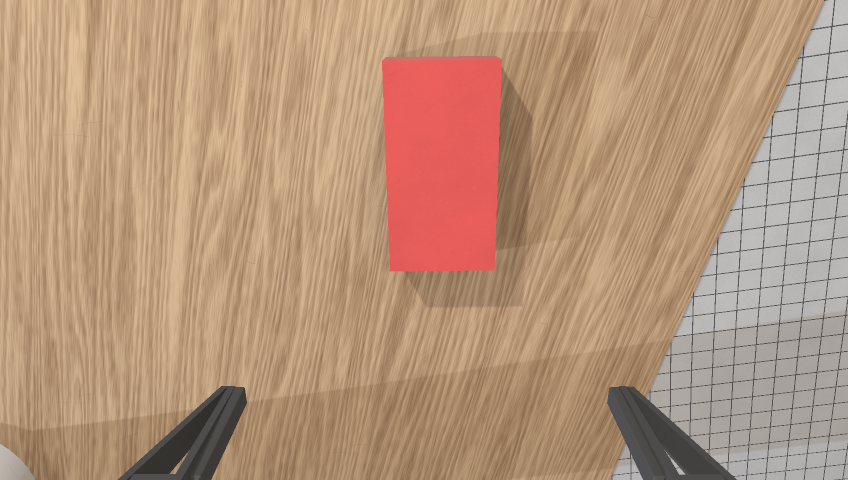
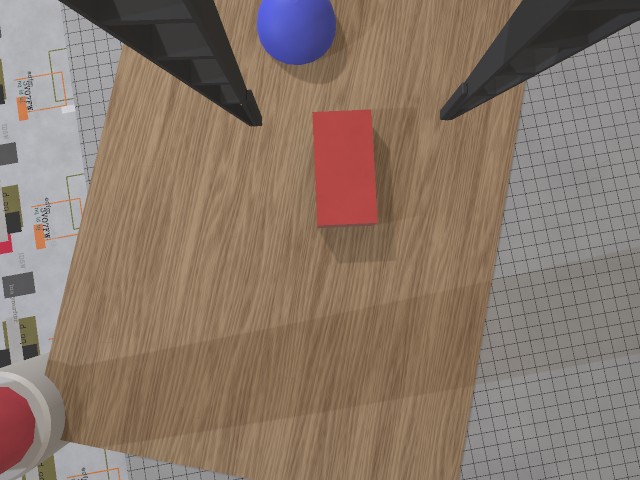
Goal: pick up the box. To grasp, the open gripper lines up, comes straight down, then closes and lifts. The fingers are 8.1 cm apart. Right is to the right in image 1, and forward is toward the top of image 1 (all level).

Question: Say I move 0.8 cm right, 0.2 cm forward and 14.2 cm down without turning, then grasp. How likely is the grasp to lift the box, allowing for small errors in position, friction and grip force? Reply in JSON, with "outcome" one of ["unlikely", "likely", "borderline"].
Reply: {"outcome": "borderline"}
